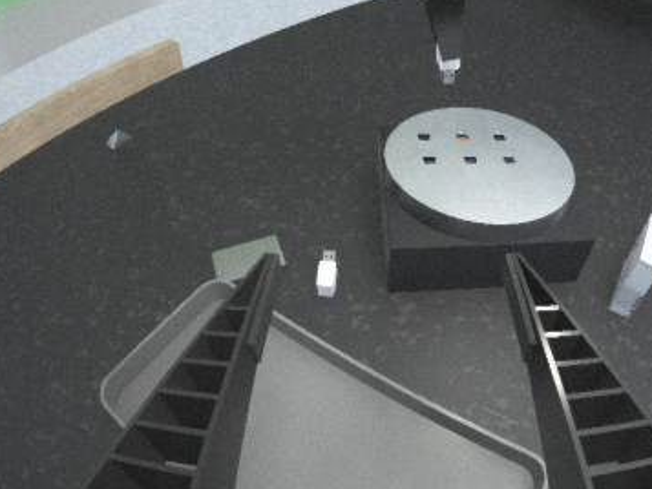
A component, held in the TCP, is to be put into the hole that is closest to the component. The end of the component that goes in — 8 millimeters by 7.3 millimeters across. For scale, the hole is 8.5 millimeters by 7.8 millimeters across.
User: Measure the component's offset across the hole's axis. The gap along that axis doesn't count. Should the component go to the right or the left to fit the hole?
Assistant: It should go to the left.
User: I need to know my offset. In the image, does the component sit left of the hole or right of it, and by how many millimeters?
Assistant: Right of it, 5.6 mm
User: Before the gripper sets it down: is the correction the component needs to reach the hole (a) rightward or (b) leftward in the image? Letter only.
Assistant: b
